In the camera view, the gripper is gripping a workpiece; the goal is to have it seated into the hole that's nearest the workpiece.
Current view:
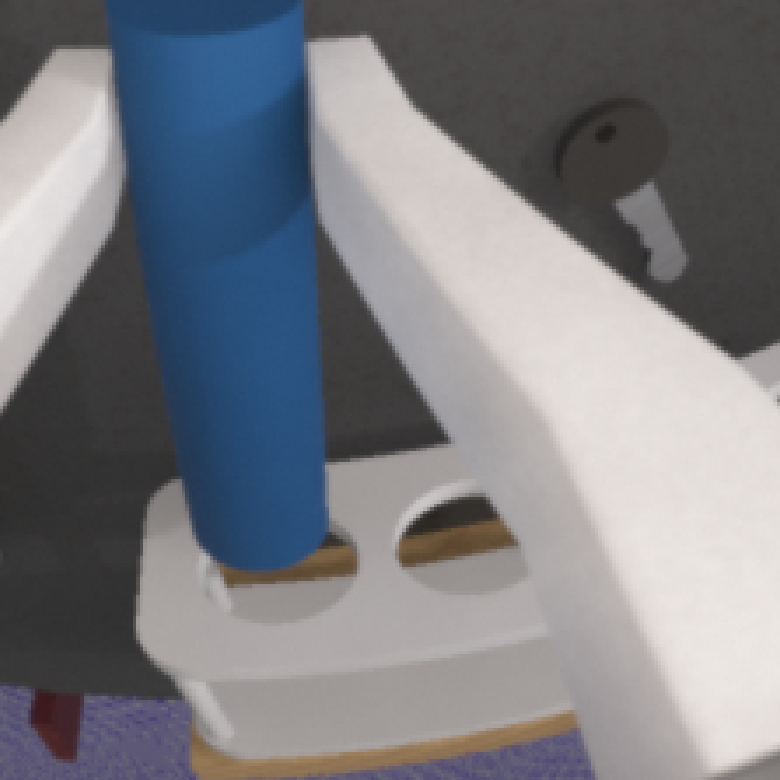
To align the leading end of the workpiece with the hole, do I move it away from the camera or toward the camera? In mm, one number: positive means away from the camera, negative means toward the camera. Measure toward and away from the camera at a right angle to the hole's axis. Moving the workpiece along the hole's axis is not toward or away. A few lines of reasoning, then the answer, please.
Leading end at [260, 522], hole at [278, 563]
Gap along the axis ≈ 8.1 mm
Pushed straight in, it lands at [266, 543]
Its miss has a component of 22.0 px away from the camera
Scale that way ≈ 4.22 px/mm
Offset = 22.0 / 4.22 = 5.2 mm
So: -5.2
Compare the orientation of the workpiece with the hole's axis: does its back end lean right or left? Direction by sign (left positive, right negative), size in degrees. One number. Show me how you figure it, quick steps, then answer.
Leading end at [260, 522]
50 mm back along its center line: [237, 342]
If it were straight, that would be at [211, 345]
The difference has a component of 26.0 px right
At about 7.17 px/mm, that's 26.0 / 7.17 = 3.6 mm
Its back end leans asin(3.6 / 50) = 4° that way, so its leading end points left
So: -4
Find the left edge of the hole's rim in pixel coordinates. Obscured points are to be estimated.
[198, 578]
